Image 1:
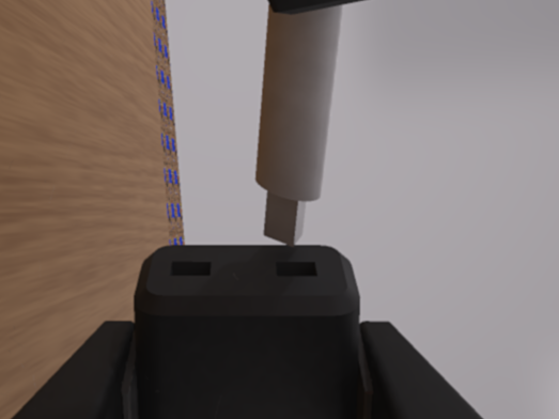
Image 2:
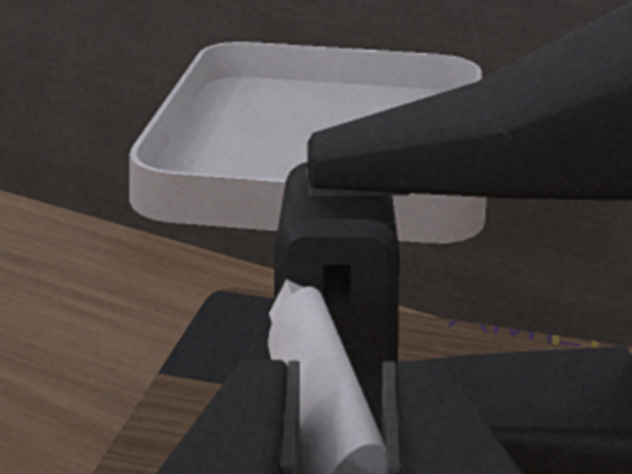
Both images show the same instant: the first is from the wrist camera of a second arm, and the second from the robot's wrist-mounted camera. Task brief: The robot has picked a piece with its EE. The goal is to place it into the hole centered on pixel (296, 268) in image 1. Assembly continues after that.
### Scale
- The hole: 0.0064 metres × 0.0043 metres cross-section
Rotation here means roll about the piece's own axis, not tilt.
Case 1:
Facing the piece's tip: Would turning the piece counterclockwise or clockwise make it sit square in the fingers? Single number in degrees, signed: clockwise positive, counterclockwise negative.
28
